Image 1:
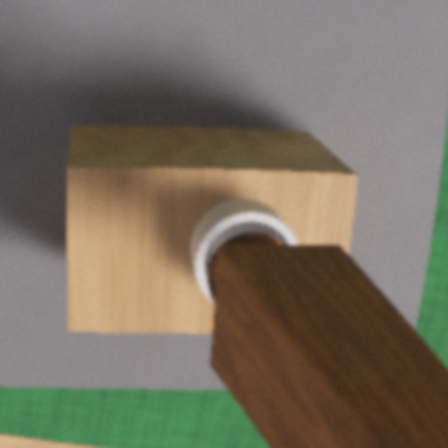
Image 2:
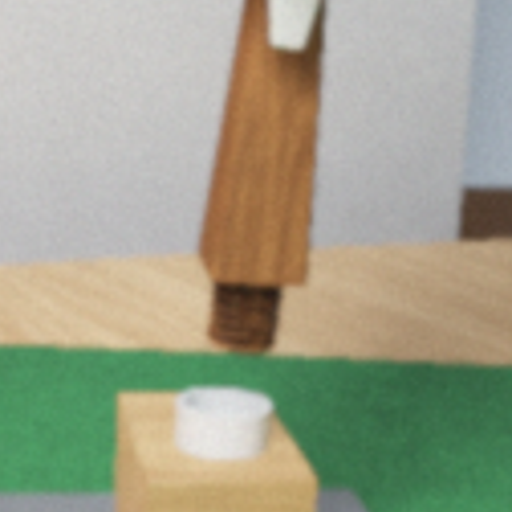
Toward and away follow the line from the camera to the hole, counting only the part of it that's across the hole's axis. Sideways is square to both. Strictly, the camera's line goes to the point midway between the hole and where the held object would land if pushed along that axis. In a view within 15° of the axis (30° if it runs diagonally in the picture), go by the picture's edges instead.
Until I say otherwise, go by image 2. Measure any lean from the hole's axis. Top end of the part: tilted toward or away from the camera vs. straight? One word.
toward

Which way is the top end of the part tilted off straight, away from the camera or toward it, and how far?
Toward the camera, 5 degrees

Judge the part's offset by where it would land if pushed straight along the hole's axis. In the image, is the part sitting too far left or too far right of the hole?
Right

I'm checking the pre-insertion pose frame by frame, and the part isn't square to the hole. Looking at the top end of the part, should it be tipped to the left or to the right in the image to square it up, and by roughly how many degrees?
To the left, about 4°

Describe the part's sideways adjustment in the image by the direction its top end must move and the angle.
Left, 4°

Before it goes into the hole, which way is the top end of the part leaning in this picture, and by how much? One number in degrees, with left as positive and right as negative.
-4°

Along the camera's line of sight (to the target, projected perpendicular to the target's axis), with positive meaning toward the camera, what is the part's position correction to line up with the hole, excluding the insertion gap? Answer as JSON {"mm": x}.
{"mm": 3}

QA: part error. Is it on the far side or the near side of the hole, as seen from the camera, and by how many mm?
Far side, 3 mm
